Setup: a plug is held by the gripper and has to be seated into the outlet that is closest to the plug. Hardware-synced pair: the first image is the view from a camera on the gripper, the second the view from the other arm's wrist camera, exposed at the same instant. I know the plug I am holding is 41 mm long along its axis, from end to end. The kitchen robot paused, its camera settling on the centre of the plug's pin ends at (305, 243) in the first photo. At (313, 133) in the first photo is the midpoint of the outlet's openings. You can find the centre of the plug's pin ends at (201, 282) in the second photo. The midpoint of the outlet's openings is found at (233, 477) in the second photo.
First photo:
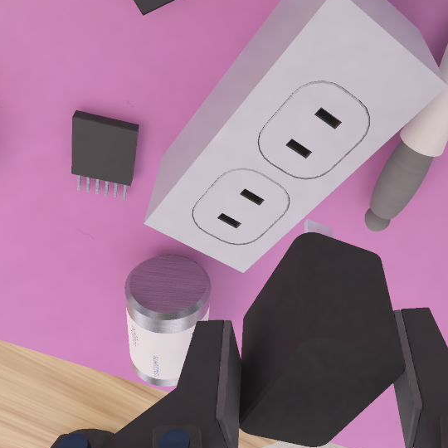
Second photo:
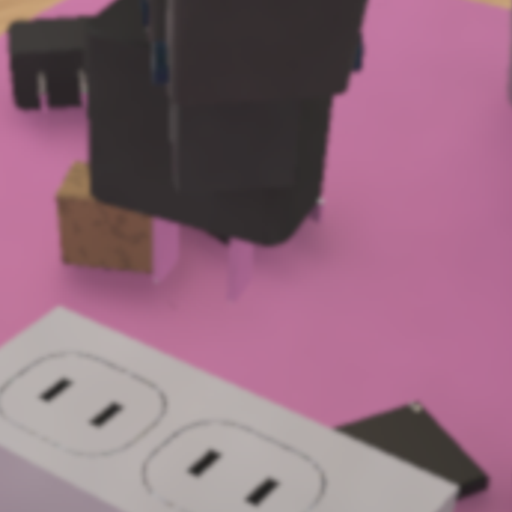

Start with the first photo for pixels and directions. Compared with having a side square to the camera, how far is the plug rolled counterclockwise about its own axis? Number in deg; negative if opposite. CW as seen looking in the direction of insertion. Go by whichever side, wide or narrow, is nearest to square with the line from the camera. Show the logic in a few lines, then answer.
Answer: Across its tip, its midline runs from (293, 239) to (317, 247)
Square to the camera, that would run from (291, 244) to (318, 242)
So it's rolled about 30° clockwise
=> -30
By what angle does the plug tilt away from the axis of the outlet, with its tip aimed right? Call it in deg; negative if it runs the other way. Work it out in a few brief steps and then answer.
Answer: Tip at (305, 243)
30 mm back along its center line: (313, 349)
If it were straight, that would be at (312, 353)
The difference has a component of 0.9 px right
At about 5.23 px/mm, that's 0.9 / 5.23 = 0.2 mm
Its tail end leans asin(0.2 / 30) = 0° that way
=> 0
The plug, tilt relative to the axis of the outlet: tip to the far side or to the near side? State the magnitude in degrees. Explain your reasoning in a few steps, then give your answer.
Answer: If it were straight, the plug would be seen about 45° from end-on
It's seen about 43° from end-on
Its tail end leans 45 - 43 = 2° to the near side, so its tip points to the far side
=> far side, 2 degrees
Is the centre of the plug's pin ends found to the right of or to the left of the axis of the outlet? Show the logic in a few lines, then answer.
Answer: Tip at (305, 243), outlet at (313, 133)
Gap along the axis ≈ 38.2 mm
Pushed straight in, it lands at (299, 150)
Its miss has a component of 15.5 px left
Scale that way ≈ 3.49 px/mm
Offset = 15.5 / 3.49 = 4.4 mm
=> left
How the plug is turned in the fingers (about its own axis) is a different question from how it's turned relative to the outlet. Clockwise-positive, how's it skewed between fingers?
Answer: +30°
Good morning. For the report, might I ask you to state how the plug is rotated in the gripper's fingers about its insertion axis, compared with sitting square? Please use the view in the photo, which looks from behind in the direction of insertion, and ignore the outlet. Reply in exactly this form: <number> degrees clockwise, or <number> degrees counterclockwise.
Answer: 30 degrees clockwise
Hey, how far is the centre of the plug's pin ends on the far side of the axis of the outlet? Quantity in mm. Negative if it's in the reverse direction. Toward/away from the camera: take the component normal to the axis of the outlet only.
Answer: 5.0
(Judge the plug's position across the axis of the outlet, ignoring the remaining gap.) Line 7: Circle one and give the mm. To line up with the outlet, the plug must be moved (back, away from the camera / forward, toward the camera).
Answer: Forward, toward the camera, 5.0 mm
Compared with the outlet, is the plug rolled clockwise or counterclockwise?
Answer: counterclockwise
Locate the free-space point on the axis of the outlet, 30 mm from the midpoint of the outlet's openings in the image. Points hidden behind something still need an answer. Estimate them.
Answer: (320, 202)
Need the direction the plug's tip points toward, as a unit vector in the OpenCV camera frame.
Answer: [-0.02, -0.65, 0.76]
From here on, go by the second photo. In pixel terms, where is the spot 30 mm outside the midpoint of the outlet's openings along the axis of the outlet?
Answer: (236, 338)
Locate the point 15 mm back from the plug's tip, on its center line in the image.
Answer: (205, 196)
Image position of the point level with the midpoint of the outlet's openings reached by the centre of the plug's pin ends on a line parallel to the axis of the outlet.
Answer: (202, 463)
